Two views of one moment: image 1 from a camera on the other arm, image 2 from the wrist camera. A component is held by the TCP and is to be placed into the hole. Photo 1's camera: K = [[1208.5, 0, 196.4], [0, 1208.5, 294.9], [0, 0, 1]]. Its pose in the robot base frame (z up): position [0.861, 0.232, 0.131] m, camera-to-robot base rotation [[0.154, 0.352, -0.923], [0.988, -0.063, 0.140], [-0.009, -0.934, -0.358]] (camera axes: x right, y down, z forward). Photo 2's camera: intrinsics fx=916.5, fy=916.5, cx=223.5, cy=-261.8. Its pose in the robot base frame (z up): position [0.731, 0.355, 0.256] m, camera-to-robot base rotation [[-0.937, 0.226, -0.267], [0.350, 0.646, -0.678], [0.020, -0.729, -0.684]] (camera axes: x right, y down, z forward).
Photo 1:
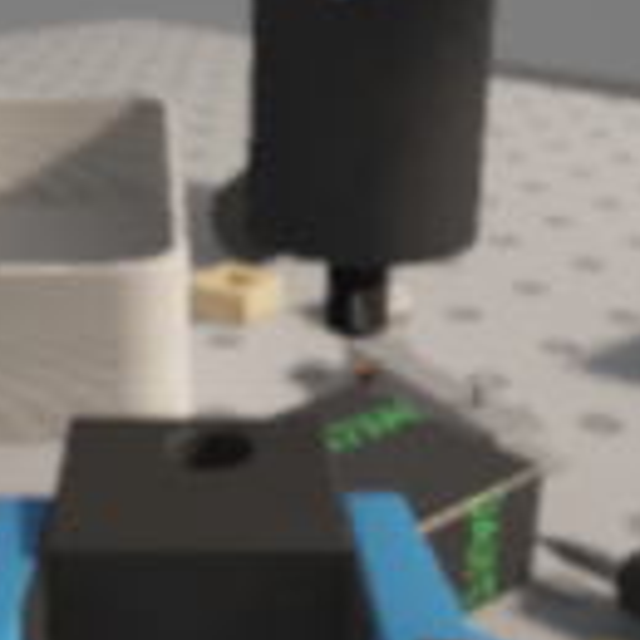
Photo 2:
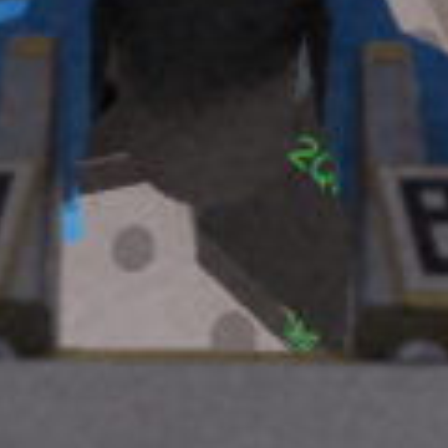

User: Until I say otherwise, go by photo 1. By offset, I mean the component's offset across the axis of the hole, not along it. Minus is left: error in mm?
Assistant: 20 mm

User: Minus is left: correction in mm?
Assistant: -20 mm

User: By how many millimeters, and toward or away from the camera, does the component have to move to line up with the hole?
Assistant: 24 mm toward the camera.

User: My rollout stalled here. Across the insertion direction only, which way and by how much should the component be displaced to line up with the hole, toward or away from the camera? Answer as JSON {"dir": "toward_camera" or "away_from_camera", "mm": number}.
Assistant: {"dir": "toward_camera", "mm": 24}
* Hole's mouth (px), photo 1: (210, 448)
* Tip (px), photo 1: (355, 328)
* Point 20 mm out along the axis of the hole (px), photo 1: (211, 307)
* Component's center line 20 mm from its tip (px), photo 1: (361, 197)
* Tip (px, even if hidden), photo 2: (206, 150)
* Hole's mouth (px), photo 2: (94, 89)
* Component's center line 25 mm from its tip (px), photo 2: (207, 95)
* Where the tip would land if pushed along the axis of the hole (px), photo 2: (206, 165)
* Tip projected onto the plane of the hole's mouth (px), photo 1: (352, 378)
